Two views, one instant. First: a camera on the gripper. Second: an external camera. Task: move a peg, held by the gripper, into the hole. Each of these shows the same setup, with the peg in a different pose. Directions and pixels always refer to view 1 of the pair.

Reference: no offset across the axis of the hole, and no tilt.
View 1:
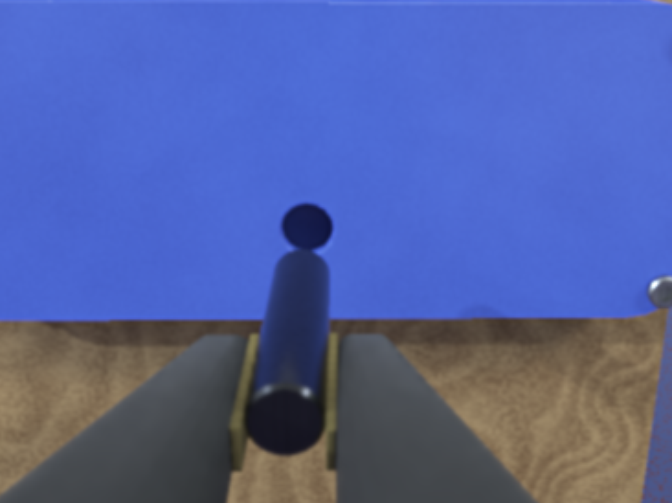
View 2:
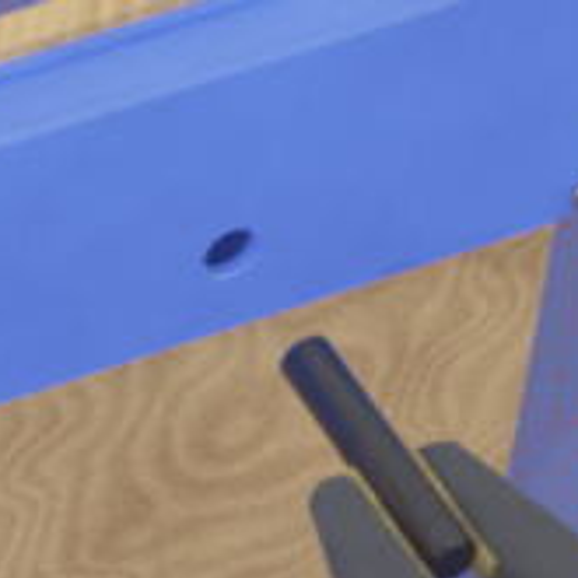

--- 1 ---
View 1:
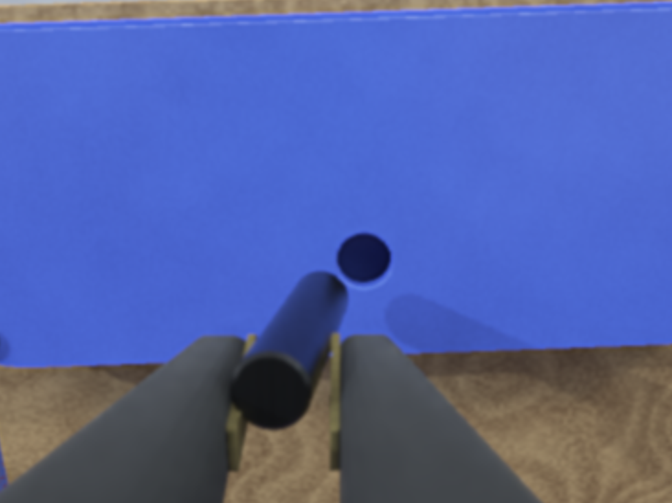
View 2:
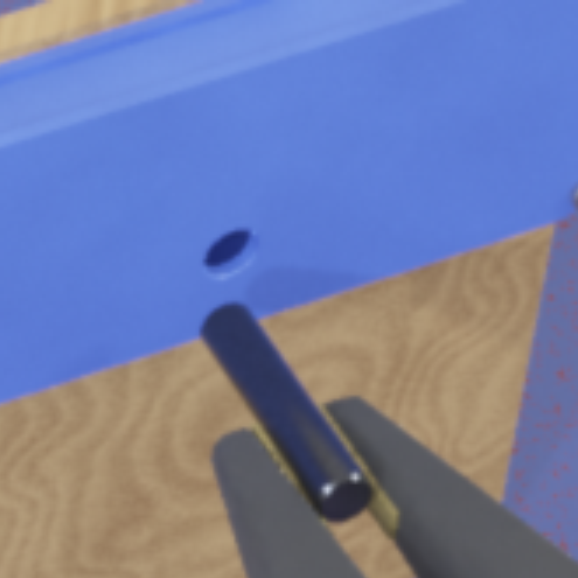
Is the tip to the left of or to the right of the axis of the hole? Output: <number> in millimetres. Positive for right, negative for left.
-7

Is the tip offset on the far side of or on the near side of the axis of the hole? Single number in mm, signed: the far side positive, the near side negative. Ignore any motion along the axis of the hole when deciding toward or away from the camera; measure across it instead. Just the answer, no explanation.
2

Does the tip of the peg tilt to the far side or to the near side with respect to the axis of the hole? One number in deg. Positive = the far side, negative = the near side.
8

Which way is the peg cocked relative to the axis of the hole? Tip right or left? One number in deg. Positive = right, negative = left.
5
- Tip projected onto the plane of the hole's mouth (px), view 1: (322, 272)

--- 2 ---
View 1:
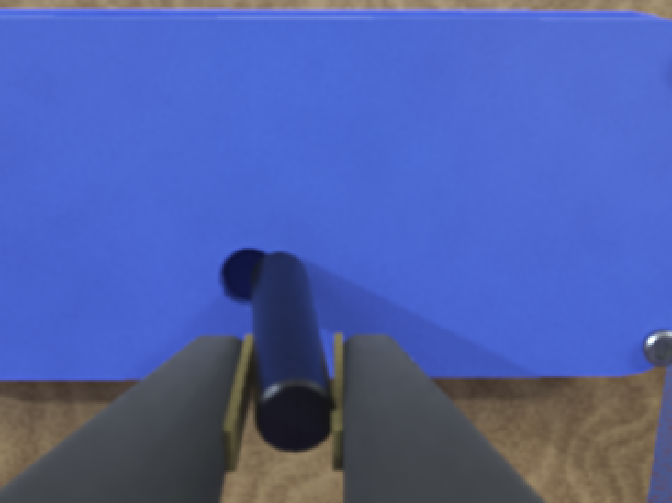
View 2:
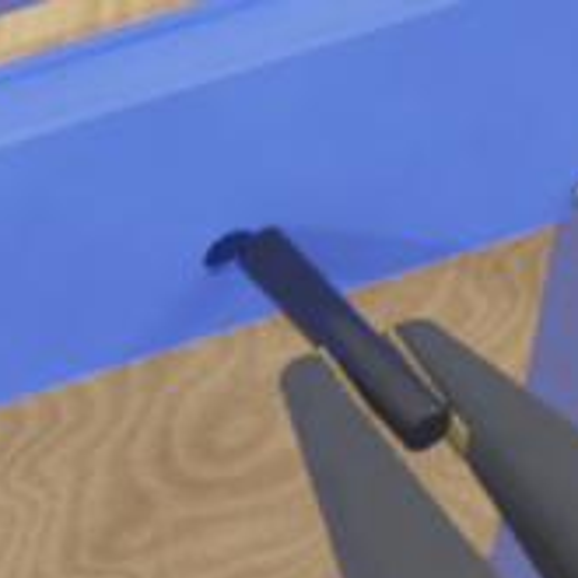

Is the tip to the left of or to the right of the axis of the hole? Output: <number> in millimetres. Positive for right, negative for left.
4

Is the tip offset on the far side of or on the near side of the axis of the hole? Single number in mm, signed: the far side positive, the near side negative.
-1

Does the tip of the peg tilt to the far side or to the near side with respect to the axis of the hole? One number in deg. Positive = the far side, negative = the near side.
2

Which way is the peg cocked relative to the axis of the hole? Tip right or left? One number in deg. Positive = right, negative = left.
-5
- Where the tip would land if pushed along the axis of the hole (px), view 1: (279, 276)

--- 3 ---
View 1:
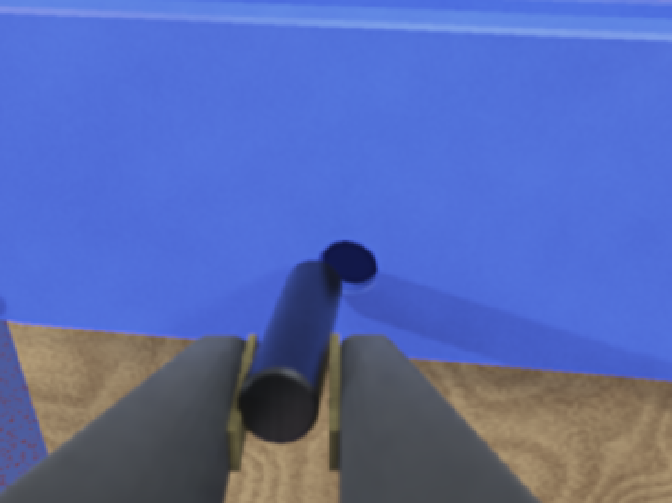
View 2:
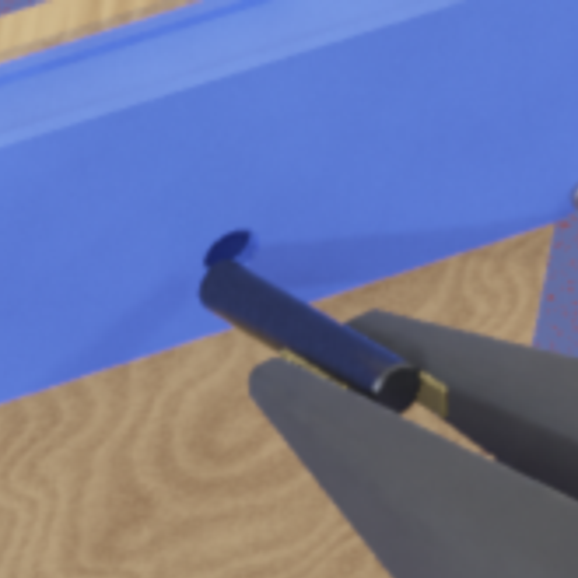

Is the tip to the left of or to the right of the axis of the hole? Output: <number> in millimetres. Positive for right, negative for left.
-4

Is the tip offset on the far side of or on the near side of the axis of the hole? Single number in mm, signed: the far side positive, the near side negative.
2

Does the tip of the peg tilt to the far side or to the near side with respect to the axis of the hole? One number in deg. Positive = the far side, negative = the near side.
20

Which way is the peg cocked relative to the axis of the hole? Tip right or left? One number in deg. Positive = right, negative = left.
-1
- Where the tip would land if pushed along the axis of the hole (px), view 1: (320, 268)
